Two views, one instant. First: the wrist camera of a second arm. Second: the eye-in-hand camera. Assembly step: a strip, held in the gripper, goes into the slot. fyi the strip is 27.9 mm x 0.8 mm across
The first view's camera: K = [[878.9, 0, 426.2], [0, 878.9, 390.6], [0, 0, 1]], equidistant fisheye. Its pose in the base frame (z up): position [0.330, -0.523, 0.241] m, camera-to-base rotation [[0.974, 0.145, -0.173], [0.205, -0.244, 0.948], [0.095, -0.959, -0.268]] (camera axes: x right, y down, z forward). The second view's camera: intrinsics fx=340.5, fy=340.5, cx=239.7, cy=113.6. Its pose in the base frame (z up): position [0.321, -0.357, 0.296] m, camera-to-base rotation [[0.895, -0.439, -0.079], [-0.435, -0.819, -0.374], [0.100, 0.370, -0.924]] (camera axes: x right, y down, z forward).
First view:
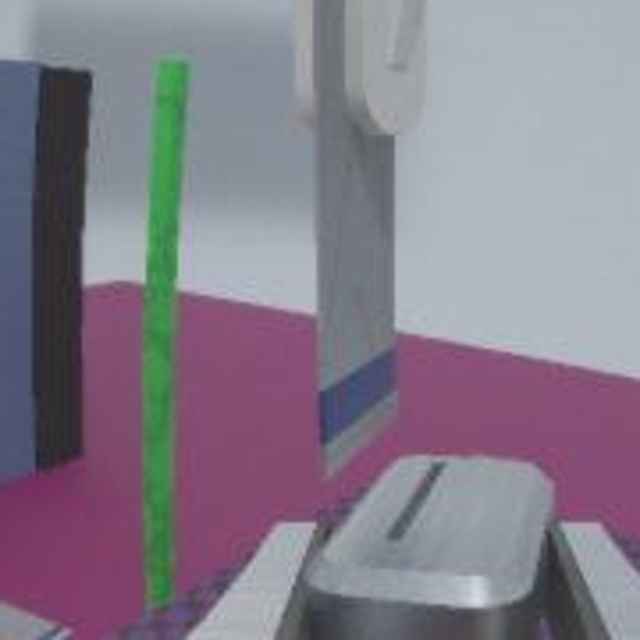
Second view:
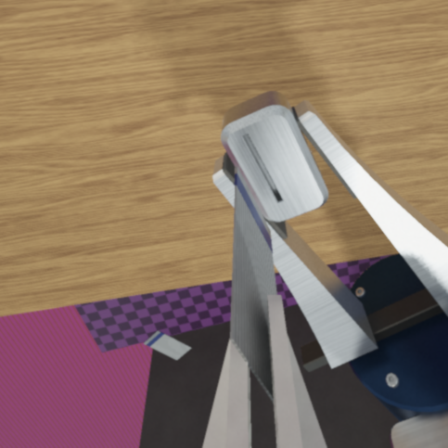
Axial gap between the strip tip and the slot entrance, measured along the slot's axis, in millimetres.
7.9 mm
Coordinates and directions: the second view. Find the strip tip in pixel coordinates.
[253, 200]
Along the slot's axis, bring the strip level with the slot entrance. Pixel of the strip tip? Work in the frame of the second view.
[252, 185]
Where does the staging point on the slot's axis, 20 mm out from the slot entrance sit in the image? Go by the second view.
[267, 208]
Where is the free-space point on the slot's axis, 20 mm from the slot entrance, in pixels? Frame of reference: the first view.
[417, 343]
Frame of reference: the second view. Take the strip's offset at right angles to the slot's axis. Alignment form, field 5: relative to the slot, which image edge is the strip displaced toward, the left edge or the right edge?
Left edge
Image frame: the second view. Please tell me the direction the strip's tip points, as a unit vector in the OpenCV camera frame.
[0.00, -0.40, 0.92]
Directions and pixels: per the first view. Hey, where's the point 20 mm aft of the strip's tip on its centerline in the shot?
[360, 282]
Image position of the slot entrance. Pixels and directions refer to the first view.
[418, 496]
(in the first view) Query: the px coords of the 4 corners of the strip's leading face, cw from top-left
[322, 477], [391, 416], [396, 416], [329, 478]
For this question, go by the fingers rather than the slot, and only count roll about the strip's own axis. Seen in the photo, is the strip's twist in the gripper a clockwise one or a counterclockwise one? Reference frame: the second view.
It's a counterclockwise twist.
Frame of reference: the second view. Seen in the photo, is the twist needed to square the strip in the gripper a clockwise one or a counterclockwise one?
It's a clockwise twist.
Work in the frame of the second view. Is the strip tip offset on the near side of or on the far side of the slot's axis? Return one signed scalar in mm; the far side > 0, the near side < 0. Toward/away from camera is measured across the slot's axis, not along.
6.0
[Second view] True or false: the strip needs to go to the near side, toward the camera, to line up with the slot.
True
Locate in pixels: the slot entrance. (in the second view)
[263, 170]
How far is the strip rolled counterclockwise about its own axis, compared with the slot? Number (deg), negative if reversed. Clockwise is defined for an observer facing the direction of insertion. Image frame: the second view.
-2
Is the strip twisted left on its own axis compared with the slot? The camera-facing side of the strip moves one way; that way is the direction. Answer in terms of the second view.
No
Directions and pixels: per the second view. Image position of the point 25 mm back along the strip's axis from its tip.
[256, 261]
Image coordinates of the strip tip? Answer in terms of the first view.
[363, 443]
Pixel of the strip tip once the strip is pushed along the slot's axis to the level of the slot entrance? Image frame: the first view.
[365, 503]
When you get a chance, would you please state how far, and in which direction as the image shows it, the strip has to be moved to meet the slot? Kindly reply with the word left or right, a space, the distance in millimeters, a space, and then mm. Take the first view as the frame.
right 6.8 mm
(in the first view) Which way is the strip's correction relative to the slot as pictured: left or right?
Right
